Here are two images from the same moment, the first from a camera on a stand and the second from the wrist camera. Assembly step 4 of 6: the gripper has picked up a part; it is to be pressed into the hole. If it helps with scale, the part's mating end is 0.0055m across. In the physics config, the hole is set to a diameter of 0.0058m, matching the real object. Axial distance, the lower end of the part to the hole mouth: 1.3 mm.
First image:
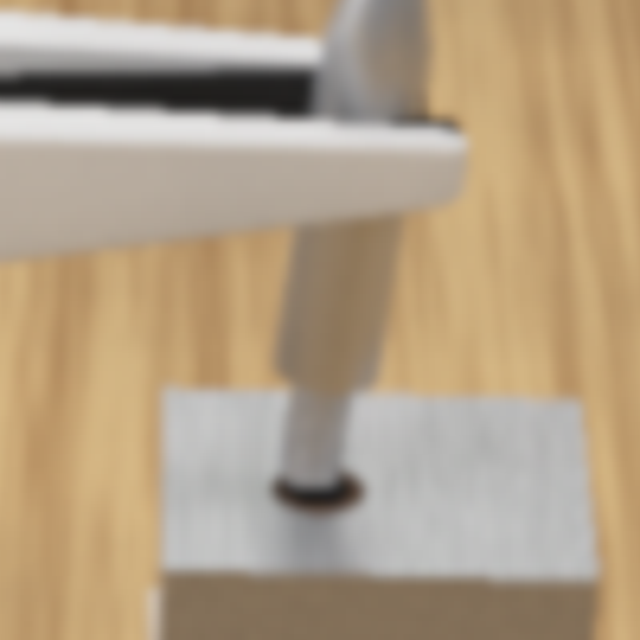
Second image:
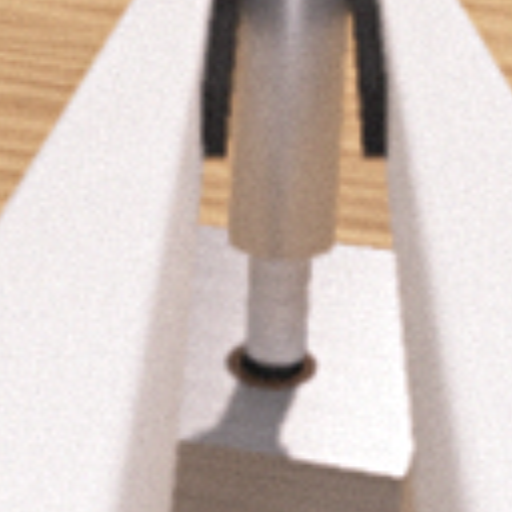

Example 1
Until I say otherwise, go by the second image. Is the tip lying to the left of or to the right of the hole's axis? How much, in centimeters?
Right, 0.03 cm

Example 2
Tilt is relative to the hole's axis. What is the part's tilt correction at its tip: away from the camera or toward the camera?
The tip needs 6° away from the camera.

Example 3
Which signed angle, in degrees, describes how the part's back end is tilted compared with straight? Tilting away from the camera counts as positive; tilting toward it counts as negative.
+6°

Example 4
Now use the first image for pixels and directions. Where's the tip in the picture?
(307, 479)

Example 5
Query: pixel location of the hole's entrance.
(318, 490)

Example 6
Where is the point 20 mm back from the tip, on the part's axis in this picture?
(340, 275)

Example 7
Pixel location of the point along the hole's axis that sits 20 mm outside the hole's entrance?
(327, 287)

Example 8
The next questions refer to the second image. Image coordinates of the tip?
(275, 357)

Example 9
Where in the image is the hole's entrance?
(271, 364)

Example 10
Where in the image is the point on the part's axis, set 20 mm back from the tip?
(286, 140)

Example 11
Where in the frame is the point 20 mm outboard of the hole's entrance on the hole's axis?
(283, 158)

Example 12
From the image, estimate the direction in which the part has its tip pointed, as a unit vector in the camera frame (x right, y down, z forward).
[-0.05, 0.98, 0.21]

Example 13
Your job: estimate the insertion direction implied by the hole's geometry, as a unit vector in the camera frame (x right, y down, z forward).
[-0.05, 0.95, 0.31]

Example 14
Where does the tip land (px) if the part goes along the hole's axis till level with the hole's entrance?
(274, 371)

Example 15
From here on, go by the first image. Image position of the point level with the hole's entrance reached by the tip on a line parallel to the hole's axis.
(306, 492)
